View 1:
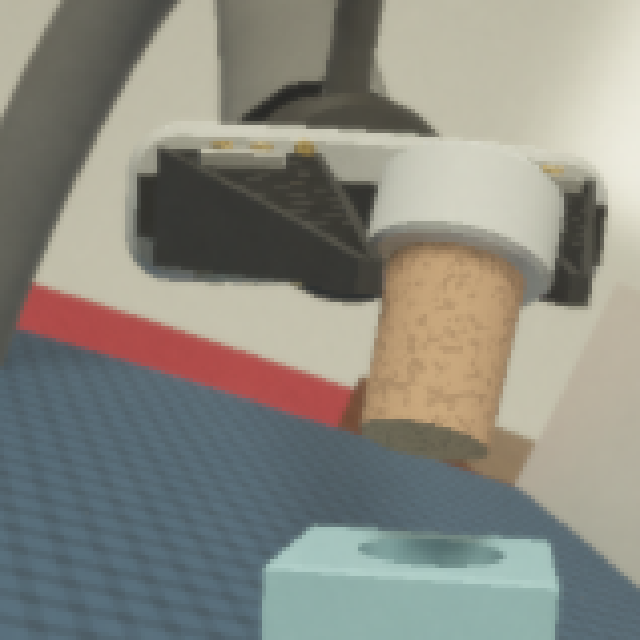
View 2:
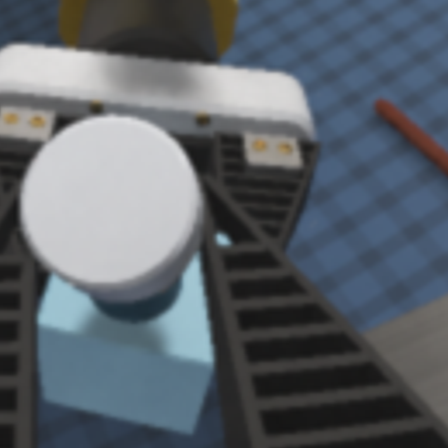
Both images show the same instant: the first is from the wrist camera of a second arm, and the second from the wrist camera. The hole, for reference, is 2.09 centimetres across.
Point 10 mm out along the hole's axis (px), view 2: (135, 256)
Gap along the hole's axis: 15.5 mm
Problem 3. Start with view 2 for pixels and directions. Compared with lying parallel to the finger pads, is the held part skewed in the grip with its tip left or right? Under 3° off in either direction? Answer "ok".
Right
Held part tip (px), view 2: (145, 249)
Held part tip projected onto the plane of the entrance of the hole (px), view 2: (141, 285)
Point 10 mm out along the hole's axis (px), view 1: (435, 481)
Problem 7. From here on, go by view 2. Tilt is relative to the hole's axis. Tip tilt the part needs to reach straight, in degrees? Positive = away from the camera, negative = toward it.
-20°
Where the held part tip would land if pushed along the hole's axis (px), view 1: (418, 549)
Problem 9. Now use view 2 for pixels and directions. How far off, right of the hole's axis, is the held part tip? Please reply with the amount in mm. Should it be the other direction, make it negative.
+1.7
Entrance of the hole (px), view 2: (133, 279)
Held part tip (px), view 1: (424, 440)
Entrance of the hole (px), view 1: (431, 551)
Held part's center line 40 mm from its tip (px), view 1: (472, 195)
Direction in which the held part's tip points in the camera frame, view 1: [-0.20, 0.97, -0.16]
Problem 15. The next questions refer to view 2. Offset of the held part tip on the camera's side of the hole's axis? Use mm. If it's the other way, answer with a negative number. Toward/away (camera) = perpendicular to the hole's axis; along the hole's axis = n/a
+1.4
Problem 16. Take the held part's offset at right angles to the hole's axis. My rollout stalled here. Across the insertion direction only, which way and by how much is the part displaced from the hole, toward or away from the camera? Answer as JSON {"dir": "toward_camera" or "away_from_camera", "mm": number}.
{"dir": "toward_camera", "mm": 1.4}
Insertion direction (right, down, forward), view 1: [-0.04, 0.98, 0.19]
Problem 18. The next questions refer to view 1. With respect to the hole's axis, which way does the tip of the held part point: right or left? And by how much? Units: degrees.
Left, 8°
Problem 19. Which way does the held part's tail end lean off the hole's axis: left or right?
Right
